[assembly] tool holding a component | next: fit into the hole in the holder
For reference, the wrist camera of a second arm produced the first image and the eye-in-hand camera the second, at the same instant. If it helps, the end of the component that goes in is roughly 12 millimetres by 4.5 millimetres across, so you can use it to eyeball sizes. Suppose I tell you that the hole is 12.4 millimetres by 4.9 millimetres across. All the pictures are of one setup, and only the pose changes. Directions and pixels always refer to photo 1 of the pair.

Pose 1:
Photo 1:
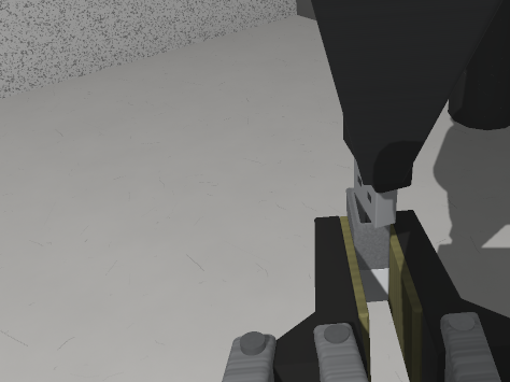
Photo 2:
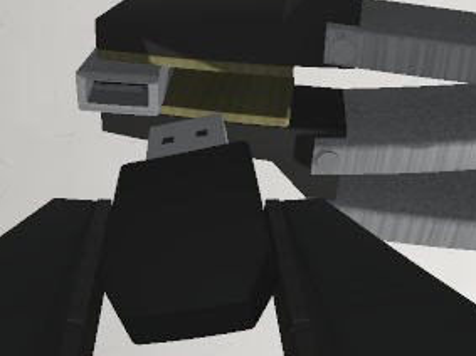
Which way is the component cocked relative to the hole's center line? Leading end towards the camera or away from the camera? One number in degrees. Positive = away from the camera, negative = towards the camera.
6
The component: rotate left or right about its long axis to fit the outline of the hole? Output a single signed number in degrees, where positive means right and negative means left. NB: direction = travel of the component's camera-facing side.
-14

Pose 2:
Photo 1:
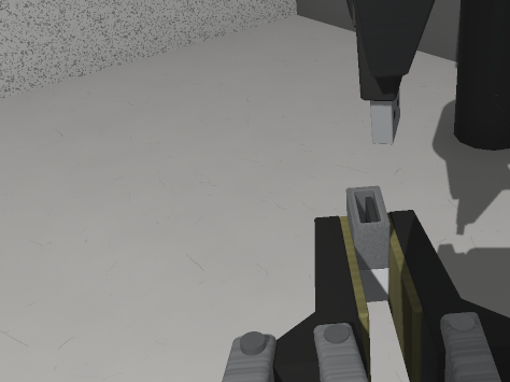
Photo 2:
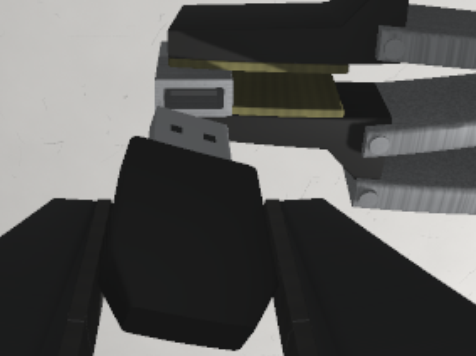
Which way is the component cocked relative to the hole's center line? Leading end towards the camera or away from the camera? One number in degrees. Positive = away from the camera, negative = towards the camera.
0
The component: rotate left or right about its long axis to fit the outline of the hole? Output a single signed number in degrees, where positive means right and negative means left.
18

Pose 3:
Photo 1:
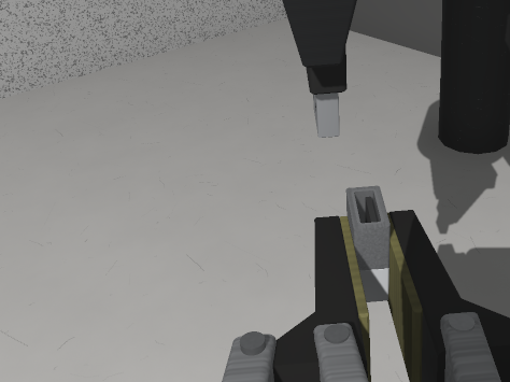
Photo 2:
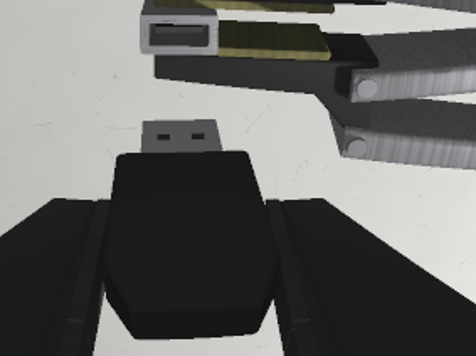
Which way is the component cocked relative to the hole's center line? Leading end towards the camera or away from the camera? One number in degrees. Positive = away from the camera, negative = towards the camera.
2
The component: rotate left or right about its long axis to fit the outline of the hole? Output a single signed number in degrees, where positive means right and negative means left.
-1

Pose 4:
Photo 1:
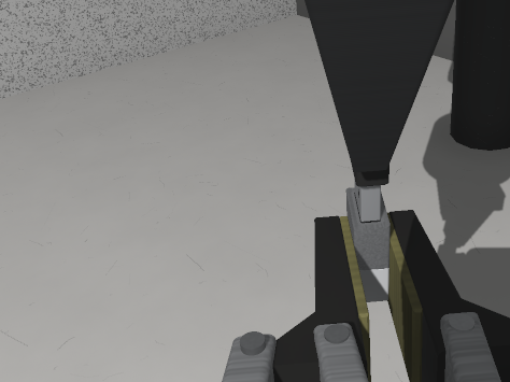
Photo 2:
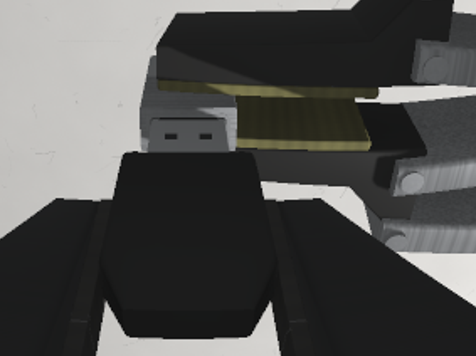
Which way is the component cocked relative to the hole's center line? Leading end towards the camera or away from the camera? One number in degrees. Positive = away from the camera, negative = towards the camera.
0
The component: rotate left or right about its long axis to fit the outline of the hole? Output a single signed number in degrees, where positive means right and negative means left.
0

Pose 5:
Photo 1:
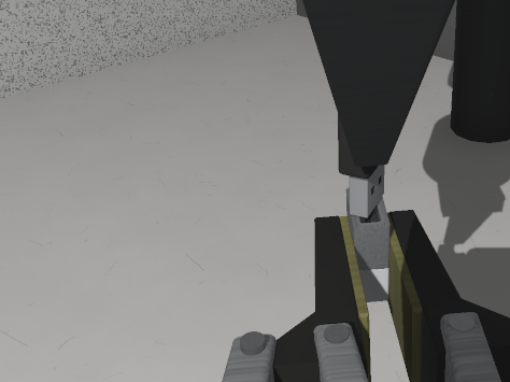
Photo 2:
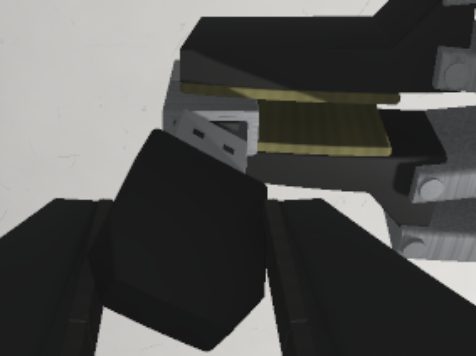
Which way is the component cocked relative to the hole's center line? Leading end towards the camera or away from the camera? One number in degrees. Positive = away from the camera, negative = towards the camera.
-6
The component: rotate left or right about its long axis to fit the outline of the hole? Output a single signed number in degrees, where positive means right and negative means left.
28

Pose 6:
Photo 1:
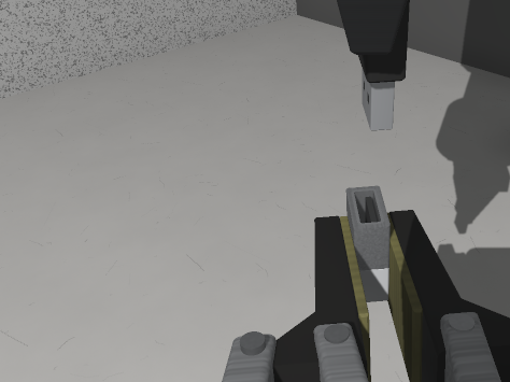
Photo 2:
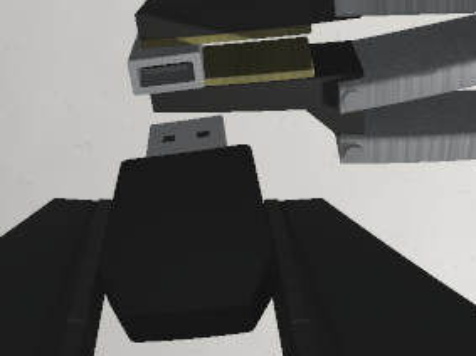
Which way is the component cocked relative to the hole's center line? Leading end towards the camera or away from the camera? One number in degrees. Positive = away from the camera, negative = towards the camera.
1
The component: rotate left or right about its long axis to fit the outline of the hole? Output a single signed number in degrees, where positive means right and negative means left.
-1
